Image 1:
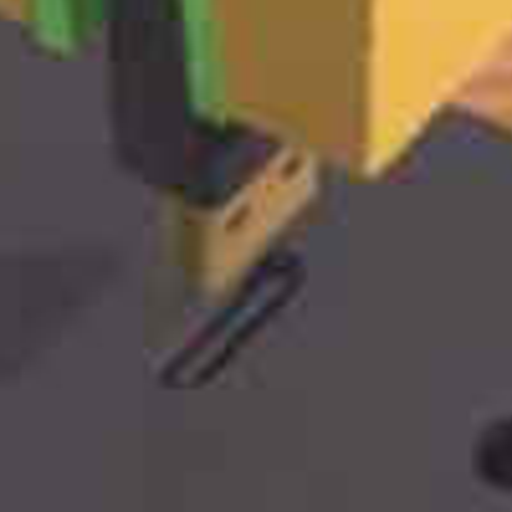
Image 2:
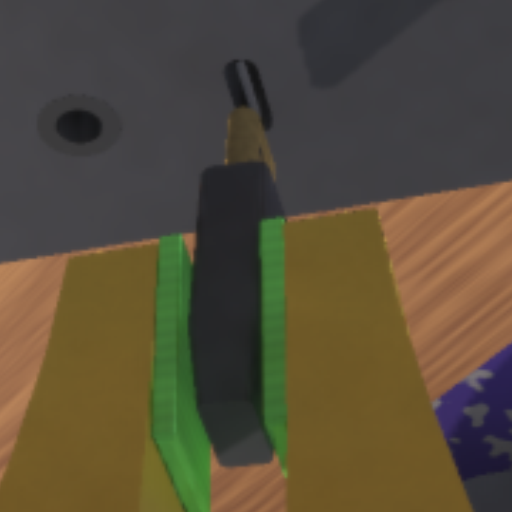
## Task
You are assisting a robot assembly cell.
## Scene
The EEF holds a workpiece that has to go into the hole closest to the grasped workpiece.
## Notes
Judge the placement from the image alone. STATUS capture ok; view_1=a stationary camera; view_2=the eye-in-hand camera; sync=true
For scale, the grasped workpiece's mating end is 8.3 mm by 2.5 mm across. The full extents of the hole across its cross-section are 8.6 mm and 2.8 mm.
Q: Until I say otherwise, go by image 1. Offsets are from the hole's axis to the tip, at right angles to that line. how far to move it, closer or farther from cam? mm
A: closer, 0.9 mm
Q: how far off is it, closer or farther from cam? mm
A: farther, 0.9 mm
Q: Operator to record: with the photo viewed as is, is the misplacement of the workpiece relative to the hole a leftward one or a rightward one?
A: Rightward
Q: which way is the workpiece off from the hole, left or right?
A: right
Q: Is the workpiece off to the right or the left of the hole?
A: It's off to the right.
